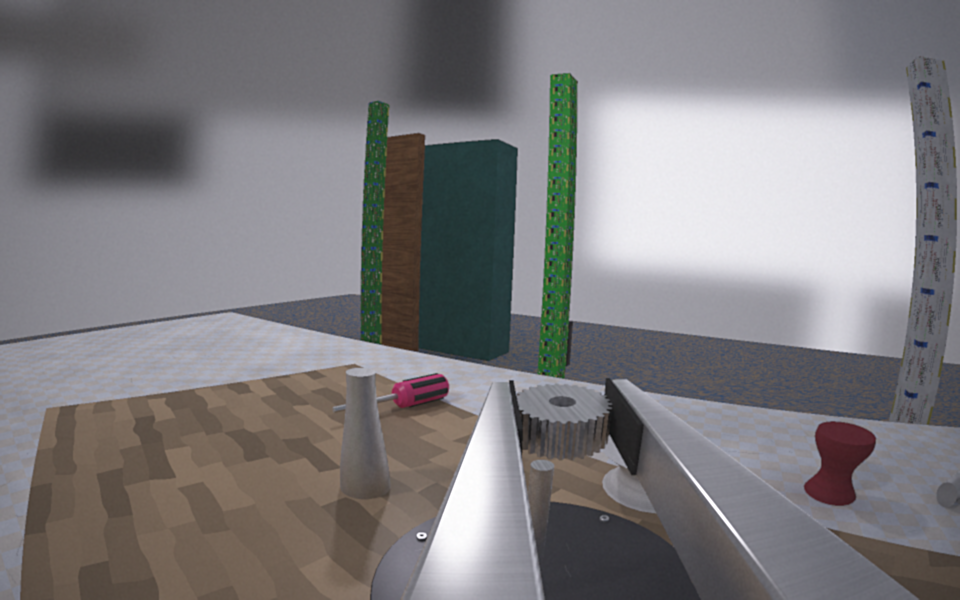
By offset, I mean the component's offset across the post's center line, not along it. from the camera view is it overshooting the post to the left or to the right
to the right
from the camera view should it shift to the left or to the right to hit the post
to the left
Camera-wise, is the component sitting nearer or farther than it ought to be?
nearer
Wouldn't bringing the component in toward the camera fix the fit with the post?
No
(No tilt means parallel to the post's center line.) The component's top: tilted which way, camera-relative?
Toward the camera.
